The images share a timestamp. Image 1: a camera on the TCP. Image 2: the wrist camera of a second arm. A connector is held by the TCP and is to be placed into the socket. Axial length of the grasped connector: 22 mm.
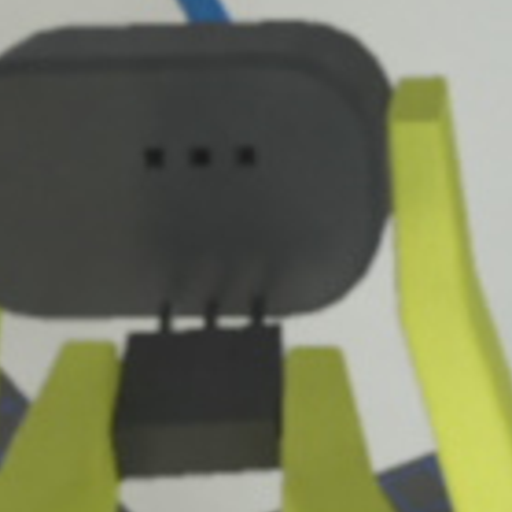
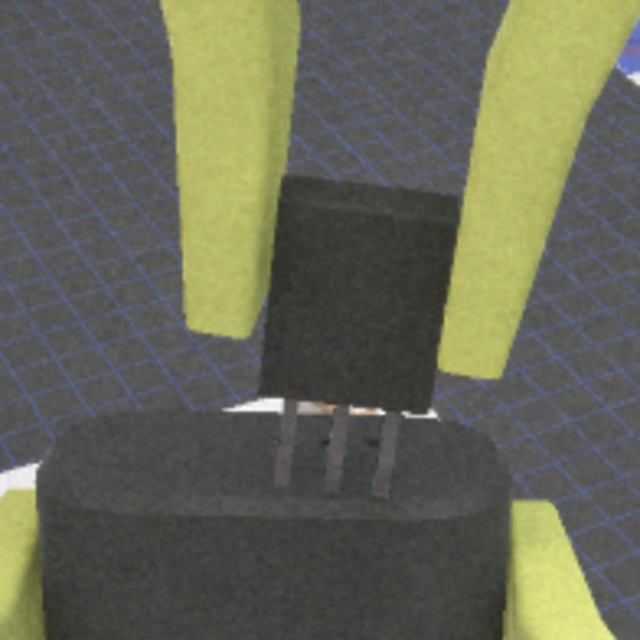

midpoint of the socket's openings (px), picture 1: (199, 157)
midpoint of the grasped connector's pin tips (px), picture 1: (213, 305)
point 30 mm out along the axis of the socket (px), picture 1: (111, 273)
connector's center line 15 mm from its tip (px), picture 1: (201, 402)
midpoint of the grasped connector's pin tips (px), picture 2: (331, 487)
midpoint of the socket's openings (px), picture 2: (330, 441)
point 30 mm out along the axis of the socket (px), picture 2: (336, 32)
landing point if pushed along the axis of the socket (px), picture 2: (331, 495)
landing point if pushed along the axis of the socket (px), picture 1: (214, 302)
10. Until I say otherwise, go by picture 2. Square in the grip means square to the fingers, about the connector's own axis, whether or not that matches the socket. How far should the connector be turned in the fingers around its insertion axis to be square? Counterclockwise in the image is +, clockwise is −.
-6°
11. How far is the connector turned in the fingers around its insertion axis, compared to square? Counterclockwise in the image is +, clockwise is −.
6°
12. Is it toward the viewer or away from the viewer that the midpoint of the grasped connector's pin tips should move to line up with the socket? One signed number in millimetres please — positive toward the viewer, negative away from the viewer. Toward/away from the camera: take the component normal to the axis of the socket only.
-11.4
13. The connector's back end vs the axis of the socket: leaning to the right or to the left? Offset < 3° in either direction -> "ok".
right
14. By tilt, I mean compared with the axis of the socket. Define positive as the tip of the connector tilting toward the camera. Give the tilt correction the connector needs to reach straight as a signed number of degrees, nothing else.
9
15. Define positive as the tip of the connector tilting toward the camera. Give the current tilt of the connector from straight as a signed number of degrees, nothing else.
-9
